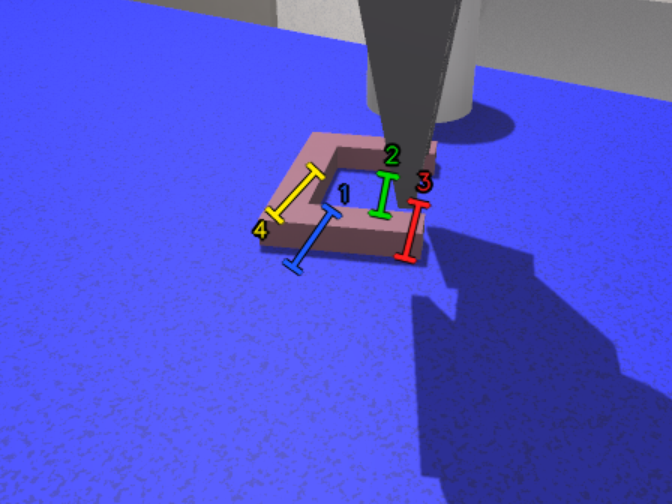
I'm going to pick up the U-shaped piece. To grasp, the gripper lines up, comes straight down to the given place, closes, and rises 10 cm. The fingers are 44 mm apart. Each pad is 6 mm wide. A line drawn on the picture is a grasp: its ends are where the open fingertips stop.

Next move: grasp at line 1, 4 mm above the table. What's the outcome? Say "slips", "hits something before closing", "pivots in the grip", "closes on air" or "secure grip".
secure grip
